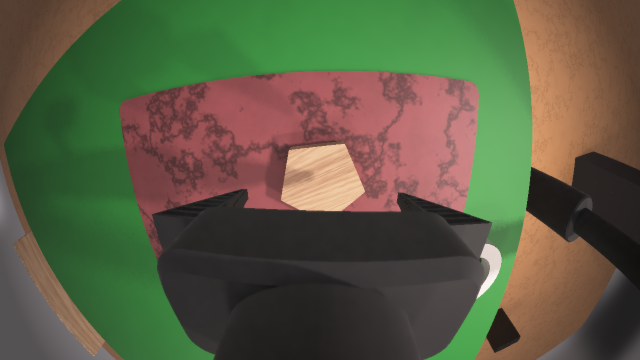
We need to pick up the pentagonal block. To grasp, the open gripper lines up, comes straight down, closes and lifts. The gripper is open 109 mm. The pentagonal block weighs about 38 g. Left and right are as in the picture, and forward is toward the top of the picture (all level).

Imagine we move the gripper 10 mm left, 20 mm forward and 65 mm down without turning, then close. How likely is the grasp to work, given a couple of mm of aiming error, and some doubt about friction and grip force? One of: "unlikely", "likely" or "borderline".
borderline

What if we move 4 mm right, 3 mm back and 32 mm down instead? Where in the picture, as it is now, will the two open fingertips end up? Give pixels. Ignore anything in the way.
(264, 183) and (391, 186)

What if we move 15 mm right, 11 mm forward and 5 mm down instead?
(267, 177) and (415, 181)

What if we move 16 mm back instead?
(250, 213) and (394, 216)
